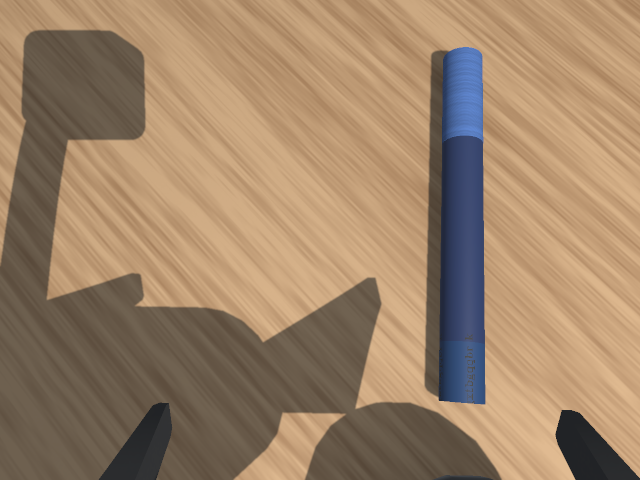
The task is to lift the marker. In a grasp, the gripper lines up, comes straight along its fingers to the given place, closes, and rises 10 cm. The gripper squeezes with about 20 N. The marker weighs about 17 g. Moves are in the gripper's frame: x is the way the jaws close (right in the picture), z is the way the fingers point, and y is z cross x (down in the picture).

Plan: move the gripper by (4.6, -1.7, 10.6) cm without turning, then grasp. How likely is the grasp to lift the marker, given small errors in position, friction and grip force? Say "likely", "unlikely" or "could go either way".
could go either way
